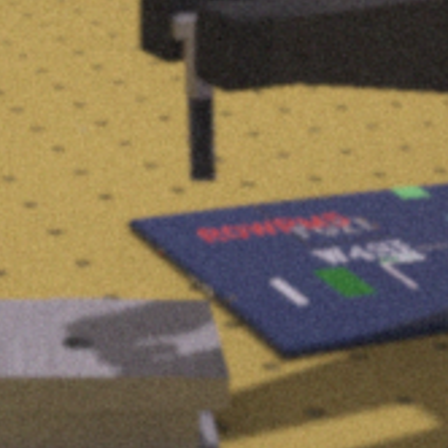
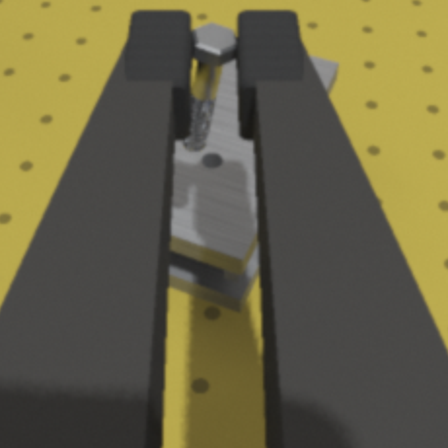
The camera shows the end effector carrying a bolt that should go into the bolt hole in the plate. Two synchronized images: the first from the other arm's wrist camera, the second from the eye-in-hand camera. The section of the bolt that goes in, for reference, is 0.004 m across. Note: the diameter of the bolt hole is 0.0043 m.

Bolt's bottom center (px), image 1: (203, 179)
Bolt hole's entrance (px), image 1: (77, 342)
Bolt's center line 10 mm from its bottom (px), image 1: (200, 106)
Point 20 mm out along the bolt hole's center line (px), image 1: (78, 208)
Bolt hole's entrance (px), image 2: (212, 160)
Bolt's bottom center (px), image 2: (194, 143)
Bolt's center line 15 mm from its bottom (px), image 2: (208, 74)
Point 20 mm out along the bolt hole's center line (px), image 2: (211, 85)
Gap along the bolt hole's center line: 23 mm
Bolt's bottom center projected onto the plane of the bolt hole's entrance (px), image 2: (196, 229)
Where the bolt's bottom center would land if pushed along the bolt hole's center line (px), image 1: (195, 329)

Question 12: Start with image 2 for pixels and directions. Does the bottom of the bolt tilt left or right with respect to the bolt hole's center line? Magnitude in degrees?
Left, 9°

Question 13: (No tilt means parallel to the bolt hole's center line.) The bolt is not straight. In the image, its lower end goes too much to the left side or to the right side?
left

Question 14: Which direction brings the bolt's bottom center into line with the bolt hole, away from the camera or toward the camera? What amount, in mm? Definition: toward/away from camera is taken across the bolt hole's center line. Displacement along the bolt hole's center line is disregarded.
Away, 17 mm

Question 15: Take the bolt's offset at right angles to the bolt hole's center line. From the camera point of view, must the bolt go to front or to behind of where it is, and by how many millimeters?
To behind, 17 mm

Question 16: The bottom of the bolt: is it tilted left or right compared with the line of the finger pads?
Left

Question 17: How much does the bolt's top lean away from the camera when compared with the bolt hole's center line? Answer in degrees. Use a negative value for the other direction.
-1
